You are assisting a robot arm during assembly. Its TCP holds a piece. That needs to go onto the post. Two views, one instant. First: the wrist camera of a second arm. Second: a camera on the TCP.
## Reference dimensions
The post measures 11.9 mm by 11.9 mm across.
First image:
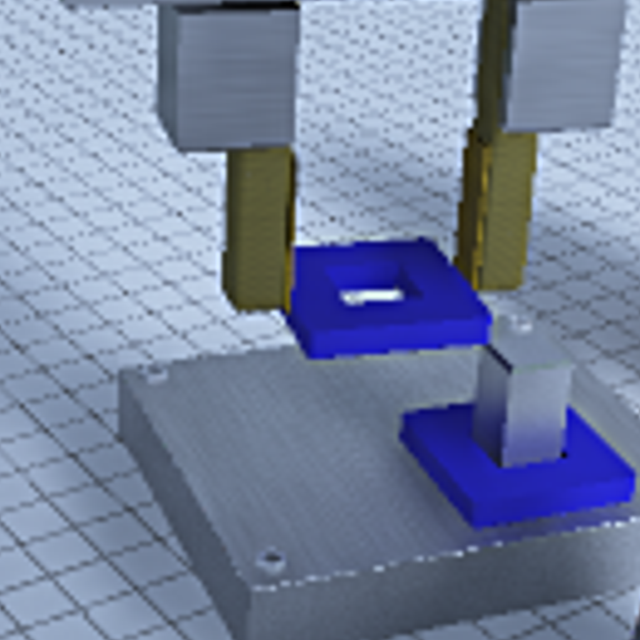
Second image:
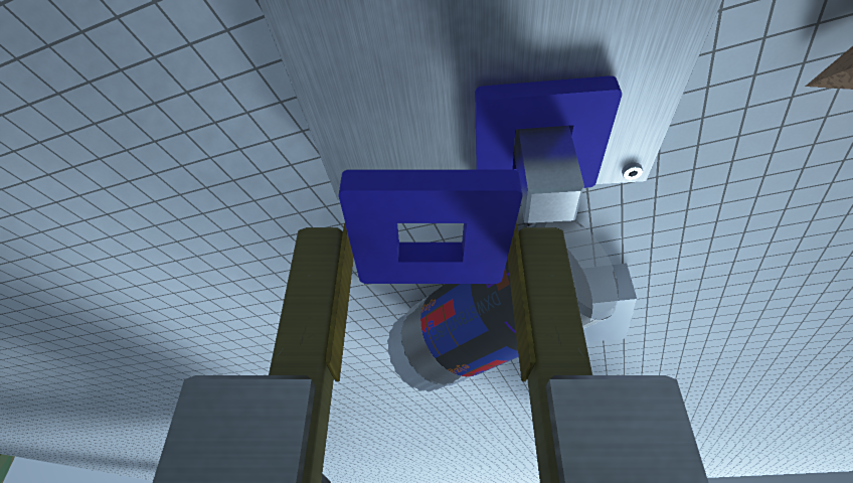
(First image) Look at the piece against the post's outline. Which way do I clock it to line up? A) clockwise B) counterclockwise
B
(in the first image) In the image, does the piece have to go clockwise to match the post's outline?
No.
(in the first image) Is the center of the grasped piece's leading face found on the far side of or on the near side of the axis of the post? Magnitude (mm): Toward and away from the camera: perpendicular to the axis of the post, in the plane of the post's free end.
near side, 6 mm
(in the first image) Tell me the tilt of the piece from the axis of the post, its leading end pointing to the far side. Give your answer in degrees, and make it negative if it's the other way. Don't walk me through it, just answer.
0
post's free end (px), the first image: [526, 350]
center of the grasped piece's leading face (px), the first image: [371, 309]
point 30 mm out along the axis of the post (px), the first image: [544, 193]
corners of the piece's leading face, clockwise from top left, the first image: [257, 276], [428, 262], [492, 344], [307, 361]
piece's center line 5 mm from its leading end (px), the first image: [373, 283]
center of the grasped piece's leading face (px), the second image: [430, 222]
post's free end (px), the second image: [553, 207]
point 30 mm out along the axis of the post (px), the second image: [577, 332]
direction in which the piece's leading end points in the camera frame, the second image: [0.00, -0.82, 0.58]
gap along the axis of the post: 8 mm
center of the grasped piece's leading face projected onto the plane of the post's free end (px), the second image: [430, 193]
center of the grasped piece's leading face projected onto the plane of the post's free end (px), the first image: [368, 350]
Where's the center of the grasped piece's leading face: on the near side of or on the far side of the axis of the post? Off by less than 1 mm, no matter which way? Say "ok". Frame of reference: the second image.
near side
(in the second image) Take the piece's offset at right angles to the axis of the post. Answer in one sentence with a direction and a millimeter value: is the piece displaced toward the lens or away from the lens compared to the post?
It is displaced 10 mm toward the lens.
